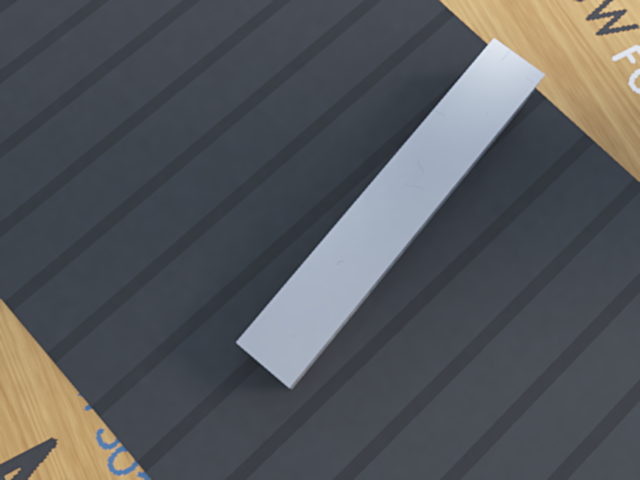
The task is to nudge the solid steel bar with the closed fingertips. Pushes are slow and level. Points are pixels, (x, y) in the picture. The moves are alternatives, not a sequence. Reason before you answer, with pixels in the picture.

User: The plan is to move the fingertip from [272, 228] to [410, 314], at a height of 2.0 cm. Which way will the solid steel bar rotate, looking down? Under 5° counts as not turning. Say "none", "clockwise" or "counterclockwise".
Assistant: Center of mass: [394, 212]
Looking along the push, its line passes 3.3 cm right of the center of mass.
Pushing on the right turns it counterclockwise.
Answer: counterclockwise

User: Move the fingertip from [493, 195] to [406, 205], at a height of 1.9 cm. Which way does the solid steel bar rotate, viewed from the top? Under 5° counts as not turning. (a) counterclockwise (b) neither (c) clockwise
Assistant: Center of mass: [394, 212]
Looking along the push, its line passes 0.1 cm right of the center of mass.
The fingertip meets that side 46° from head-on, so it slides along it, and the force ends up right of the center of mass.
That turns it counterclockwise.
Answer: a
